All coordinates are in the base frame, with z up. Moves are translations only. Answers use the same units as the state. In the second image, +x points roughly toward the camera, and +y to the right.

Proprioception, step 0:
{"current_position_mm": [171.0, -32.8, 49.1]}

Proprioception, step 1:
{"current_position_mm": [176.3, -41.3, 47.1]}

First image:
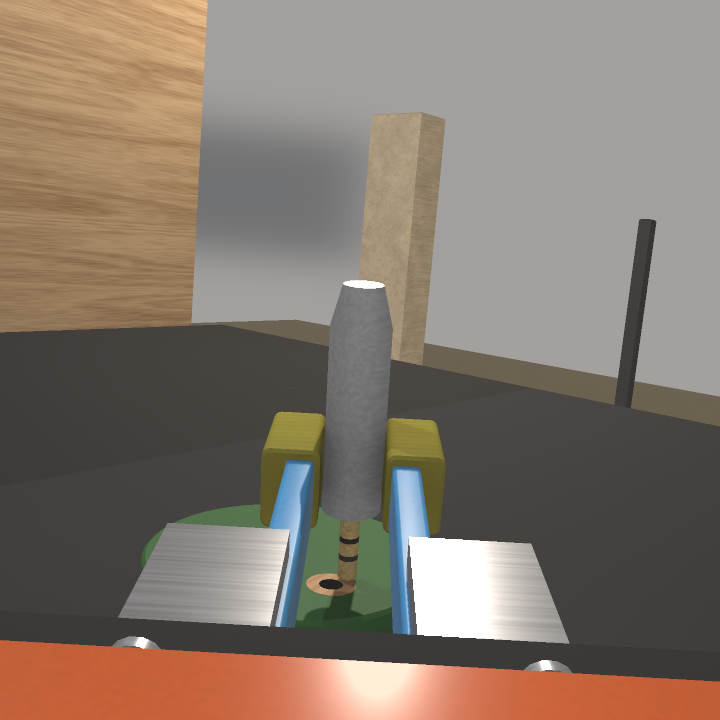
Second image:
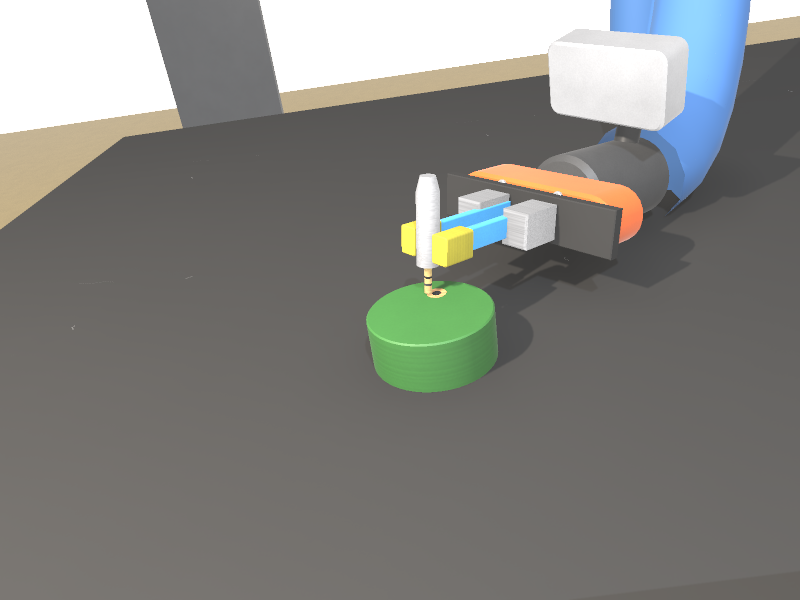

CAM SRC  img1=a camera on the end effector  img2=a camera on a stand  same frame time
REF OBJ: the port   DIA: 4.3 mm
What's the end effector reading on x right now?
176.3 mm
